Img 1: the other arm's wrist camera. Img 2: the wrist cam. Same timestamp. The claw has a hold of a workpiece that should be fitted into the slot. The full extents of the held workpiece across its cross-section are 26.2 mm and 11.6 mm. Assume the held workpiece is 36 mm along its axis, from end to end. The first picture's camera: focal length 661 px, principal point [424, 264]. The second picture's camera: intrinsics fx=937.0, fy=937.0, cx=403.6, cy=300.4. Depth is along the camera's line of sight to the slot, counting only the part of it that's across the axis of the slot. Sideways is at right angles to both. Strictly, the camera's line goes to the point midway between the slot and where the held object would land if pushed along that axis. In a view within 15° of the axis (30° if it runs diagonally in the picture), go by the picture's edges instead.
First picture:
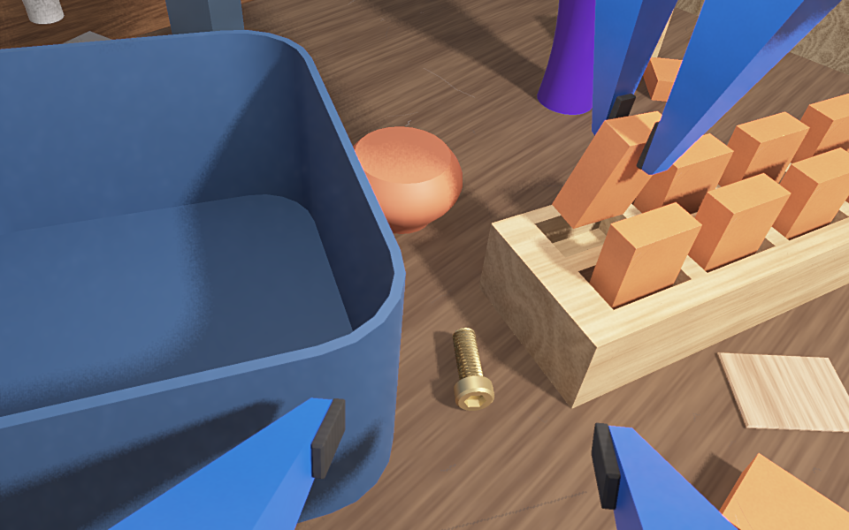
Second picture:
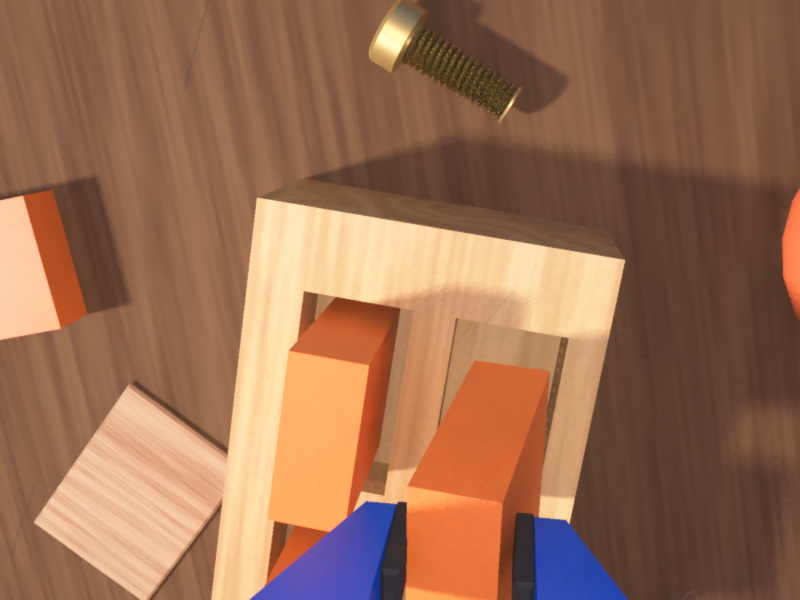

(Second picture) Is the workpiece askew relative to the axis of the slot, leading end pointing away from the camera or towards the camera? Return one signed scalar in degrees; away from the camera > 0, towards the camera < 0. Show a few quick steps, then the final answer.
Leading end at [507, 440]
30 mm back along its center line: [461, 556]
If it were straight, that would be at [504, 527]
The difference has a component of 36.2 px away from the camera
At about 7.22 px/mm, that's 36.2 / 7.22 = 5.0 mm
Its tail end leans asin(5.0 / 30) = 10° that way, so its leading end points towards the camera
Answer: -10

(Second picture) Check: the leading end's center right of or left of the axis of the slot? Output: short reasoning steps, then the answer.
Leading end at [507, 440], slot at [494, 423]
Gap along the axis ≈ 6.6 mm
Pushed straight in, it lands at [508, 425]
Its miss has a component of 13.6 px right
Scale that way ≈ 6.15 px/mm
Offset = 13.6 / 6.15 = 2.2 mm
Answer: right

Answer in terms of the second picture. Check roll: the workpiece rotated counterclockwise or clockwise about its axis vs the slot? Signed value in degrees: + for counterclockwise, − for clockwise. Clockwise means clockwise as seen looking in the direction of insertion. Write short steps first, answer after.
Across its leading end, its midline runs from [471, 434] to [544, 446]
Matched to the slot, that would run from [471, 431] to [543, 449]
So it's rolled about 6° counterclockwise
Answer: +6

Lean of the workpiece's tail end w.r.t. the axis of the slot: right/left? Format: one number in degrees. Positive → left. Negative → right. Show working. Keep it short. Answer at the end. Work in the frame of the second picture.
Leading end at [507, 440]
30 mm back along its center line: [461, 556]
If it were straight, that would be at [504, 527]
The difference has a component of 41.1 px left
At about 7.91 px/mm, that's 41.1 / 7.91 = 5.2 mm
Its tail end leans asin(5.2 / 30) = 10° that way, so its leading end points right
Answer: +10
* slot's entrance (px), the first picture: [587, 227]
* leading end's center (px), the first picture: [588, 209]
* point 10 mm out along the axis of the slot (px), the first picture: [595, 205]
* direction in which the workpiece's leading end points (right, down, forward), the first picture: [-0.31, 0.64, 0.71]
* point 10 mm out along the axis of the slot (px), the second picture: [492, 445]
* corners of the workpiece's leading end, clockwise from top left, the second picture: [474, 360], [550, 370], [538, 516], [468, 503]
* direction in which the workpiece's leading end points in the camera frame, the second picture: [0.29, -0.37, 0.88]
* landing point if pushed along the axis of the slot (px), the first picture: [583, 223]

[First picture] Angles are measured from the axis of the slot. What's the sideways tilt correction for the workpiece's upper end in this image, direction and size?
Left, 14°

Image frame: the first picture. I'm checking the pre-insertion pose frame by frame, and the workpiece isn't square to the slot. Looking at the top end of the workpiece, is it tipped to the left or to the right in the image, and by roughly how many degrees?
To the right, about 14°
